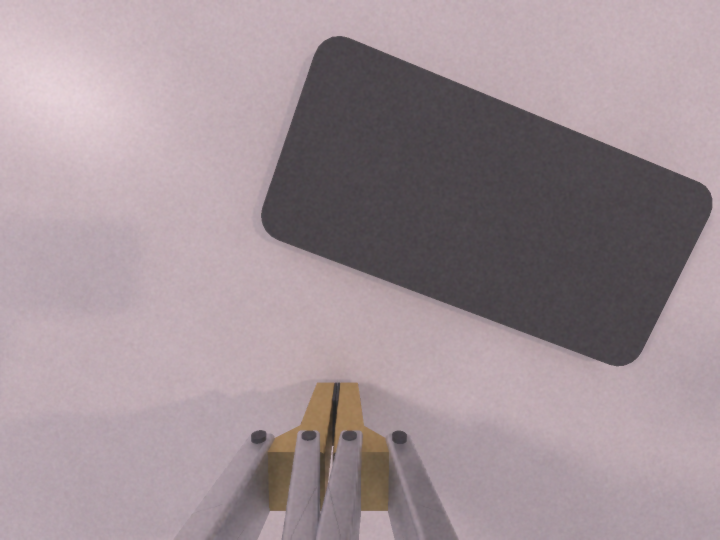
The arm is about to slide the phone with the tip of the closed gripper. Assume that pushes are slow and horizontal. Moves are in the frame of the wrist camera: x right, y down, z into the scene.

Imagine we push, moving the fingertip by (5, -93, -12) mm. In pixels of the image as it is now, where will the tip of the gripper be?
(348, 177)

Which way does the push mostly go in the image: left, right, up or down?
up

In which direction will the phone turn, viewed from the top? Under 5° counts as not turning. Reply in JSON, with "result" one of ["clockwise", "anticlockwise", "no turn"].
{"result": "clockwise"}
